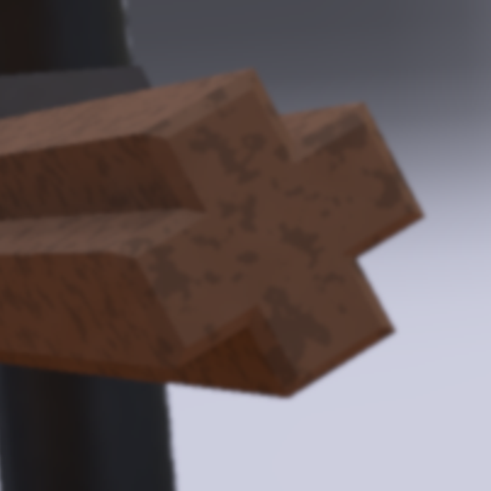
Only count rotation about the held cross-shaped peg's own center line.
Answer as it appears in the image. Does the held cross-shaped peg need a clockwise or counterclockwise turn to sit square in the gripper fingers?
clockwise
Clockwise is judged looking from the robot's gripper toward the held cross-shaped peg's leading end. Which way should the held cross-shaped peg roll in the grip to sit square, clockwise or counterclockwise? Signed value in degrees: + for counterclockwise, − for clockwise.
24
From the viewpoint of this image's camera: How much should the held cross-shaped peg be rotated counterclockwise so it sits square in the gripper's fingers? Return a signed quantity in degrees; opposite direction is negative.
-24
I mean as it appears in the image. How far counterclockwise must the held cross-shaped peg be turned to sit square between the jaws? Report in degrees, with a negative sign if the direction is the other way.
-24
